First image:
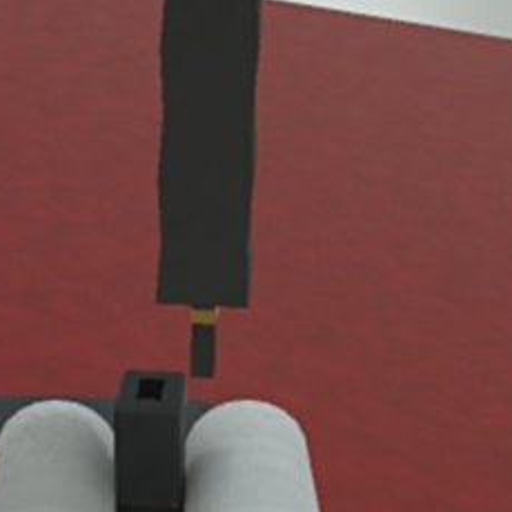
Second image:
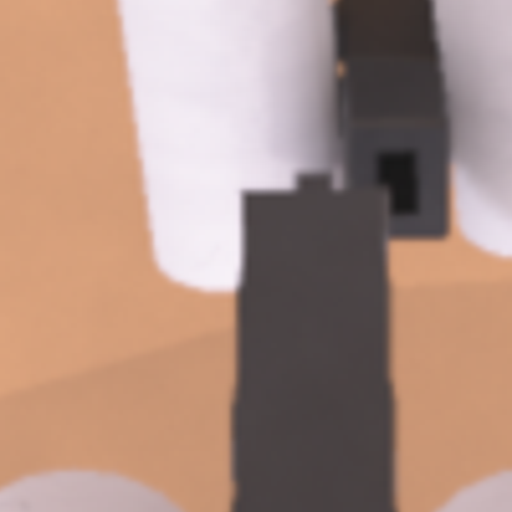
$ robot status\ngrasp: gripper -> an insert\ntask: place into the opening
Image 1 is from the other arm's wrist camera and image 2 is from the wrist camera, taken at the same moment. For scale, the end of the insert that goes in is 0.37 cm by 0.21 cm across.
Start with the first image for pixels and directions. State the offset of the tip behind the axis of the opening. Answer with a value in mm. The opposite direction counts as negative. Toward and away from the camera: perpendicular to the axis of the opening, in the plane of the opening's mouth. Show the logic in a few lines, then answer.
The first image: tip at x=203, y=370, opening at x=150, y=388
The second image: tip at x=314, y=198, opening at x=397, y=183
Let g be the gap along the axis, d the offset away from the first image's camera, and s the offset to the right in the first image
s ≈ 4.7 mm
In the first image it looks 1.6 mm out along the axis: 0.87 g + 0.49 d - 0.01 s = 1.6
In the second image it looks 0.5 mm out along the axis: 0.41 g + 0.91 d + 0.01 s = 0.5
Solving: g = 2.2 mm, d = -0.5 mm
Final answer: -0.5

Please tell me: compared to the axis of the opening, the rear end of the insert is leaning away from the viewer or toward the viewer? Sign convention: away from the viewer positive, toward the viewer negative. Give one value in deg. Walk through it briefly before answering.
If it were straight, the insert would be seen about 62° from end-on
It's seen about 66° from end-on
Its rear end leans 66 - 62 = 4° away from the viewer, so its tip points toward the viewer
Final answer: 4

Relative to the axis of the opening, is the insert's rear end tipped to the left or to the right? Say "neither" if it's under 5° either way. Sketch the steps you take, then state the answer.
Tip at x=203, y=370
30 mm back along its center line: x=212, y=35
If it were straight, that would be at x=207, y=41
The difference has a component of 5.5 px to the right
At about 12.24 px/mm, that's 5.5 / 12.24 = 0.4 mm
Its rear end leans asin(0.4 / 30) = 1° that way, so its tip points to the left
Final answer: neither
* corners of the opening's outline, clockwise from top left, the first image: x=140, y=377, x=165, y=378, x=161, y=399, x=135, y=398
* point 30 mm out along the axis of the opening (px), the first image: x=150, y=65
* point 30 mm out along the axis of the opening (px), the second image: x=417, y=439
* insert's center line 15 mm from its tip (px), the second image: x=314, y=339
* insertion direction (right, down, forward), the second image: [0.03, -0.34, 0.94]
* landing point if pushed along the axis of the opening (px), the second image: x=314, y=182
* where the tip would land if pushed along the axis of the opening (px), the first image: x=202, y=391

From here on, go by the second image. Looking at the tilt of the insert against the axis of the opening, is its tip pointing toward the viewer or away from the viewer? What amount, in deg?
toward, 5°

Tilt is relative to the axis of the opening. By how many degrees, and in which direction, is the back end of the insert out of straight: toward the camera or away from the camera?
5°, away from the camera
